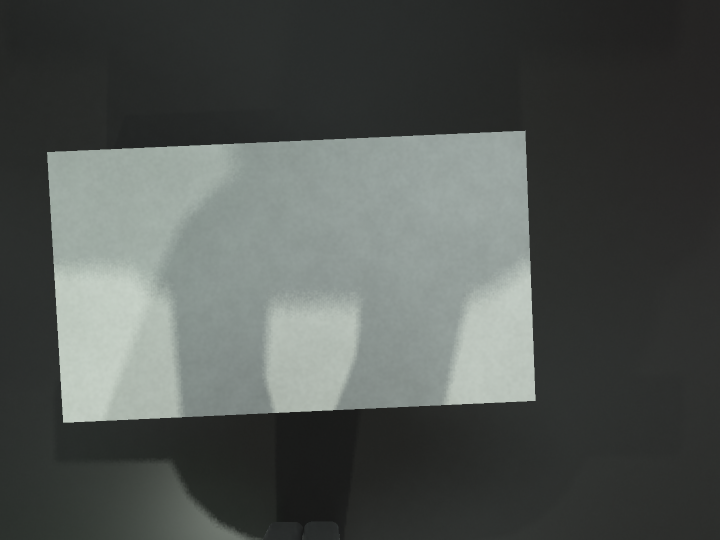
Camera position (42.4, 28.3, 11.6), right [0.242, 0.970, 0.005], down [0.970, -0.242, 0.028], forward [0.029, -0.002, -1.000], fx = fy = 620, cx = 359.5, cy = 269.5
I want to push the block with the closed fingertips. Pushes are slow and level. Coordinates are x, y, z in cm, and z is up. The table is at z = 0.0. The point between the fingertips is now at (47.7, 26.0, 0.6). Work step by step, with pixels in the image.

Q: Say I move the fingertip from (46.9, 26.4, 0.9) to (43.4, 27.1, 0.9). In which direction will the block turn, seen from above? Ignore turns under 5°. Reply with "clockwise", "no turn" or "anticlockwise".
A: Center of mass: (299, 274)
Path: (313, 531) to (303, 326)
The line of the push goes through the center of mass.
That leaves almost no lever to turn it.
Answer: no turn
